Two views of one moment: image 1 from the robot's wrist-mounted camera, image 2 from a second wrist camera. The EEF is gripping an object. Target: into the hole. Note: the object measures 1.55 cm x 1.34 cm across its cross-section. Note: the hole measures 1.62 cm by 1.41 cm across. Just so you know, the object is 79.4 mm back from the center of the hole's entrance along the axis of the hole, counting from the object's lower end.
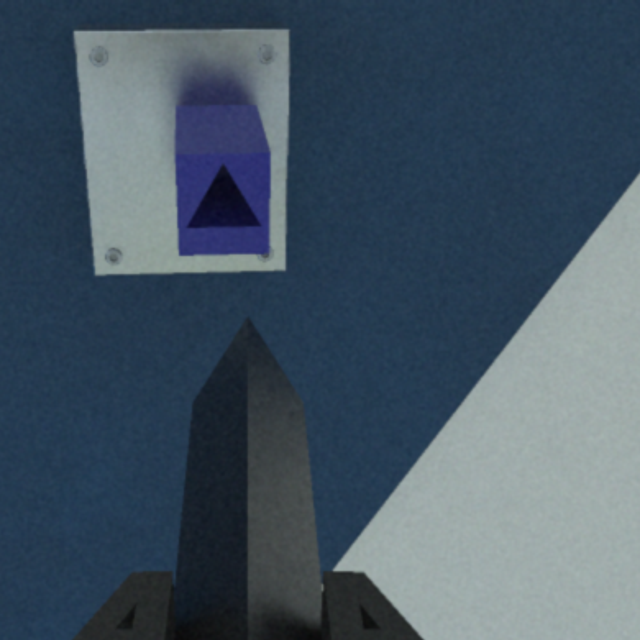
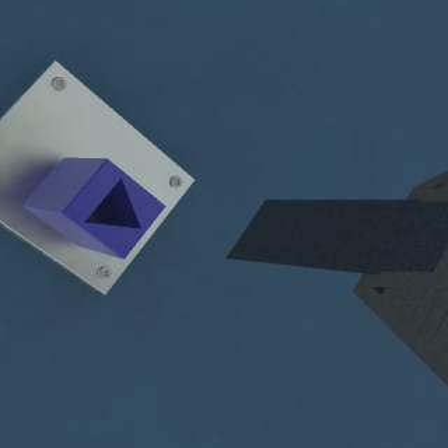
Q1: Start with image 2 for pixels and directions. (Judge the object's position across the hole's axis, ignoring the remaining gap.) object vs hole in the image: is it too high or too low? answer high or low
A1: low
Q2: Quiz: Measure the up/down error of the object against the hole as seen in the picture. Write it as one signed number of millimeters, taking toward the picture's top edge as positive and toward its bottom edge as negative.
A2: -1.8 mm
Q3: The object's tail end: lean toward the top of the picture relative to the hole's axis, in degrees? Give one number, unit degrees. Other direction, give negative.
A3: 3
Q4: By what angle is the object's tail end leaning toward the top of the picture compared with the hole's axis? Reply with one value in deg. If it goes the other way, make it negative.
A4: 3
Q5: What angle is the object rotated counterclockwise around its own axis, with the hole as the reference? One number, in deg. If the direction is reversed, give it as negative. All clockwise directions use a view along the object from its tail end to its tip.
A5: 0
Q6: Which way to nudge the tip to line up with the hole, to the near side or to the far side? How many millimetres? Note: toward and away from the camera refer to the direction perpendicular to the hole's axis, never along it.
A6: Near side, 3.0 mm
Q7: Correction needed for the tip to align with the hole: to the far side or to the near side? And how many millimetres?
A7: Near side, 3.0 mm
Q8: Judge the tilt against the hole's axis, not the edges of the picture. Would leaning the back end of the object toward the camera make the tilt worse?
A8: No
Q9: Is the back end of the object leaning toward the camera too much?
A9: No
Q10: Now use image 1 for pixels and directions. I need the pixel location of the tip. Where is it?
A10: (248,374)
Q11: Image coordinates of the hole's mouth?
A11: (223,206)
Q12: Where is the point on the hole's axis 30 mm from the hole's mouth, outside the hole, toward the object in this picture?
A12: (230,260)
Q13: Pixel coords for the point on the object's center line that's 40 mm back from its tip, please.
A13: (248,566)
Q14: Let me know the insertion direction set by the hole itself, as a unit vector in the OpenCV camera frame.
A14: [-0.06, -0.49, 0.87]
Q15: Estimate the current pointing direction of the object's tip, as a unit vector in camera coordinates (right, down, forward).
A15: [0.00, -0.49, 0.87]
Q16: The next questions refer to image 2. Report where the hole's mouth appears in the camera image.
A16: (116,209)
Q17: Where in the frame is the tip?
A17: (260,240)
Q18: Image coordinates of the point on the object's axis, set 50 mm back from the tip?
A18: (418,252)
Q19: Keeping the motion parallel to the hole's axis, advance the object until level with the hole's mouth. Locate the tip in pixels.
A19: (125,217)
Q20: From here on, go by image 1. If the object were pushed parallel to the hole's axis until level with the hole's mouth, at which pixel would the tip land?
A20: (224,189)
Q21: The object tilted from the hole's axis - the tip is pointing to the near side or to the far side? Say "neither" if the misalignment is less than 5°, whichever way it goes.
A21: neither
